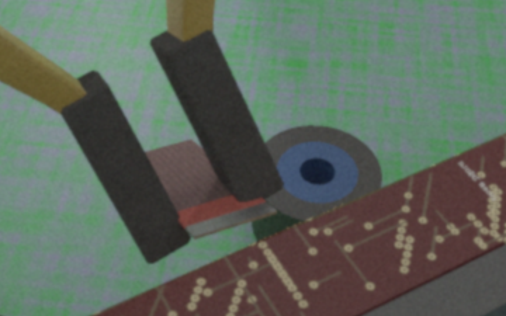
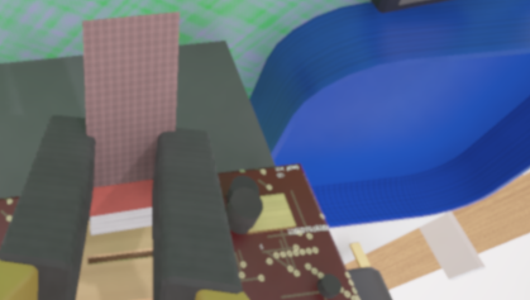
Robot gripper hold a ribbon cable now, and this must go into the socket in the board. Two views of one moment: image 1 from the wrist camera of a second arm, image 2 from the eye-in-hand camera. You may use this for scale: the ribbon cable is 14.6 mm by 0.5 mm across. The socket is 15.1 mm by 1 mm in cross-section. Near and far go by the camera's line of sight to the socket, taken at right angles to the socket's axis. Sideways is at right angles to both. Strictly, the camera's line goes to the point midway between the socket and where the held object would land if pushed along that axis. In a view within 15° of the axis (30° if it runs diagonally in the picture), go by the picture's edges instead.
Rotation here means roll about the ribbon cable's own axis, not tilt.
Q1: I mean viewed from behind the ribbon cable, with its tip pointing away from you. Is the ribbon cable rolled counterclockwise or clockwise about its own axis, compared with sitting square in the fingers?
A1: counterclockwise
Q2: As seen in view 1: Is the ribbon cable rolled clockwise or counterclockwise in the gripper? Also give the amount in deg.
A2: clockwise, 17 degrees
